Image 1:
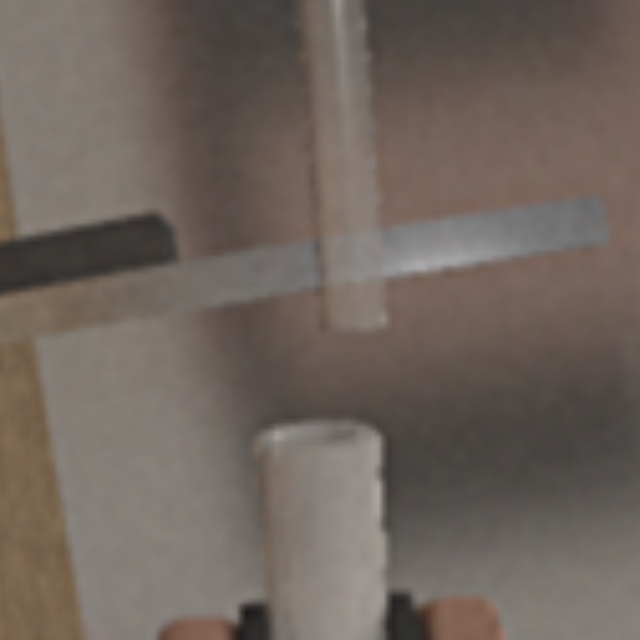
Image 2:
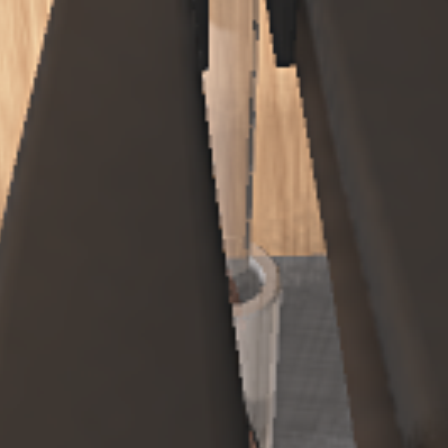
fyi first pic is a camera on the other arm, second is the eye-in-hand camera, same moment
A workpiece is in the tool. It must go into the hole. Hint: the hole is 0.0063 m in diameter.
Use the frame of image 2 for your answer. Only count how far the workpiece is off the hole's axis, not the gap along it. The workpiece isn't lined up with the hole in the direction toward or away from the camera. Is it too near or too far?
Too near
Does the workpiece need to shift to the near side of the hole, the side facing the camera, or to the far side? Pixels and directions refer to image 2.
far
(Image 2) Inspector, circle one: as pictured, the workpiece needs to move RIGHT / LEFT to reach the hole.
Right
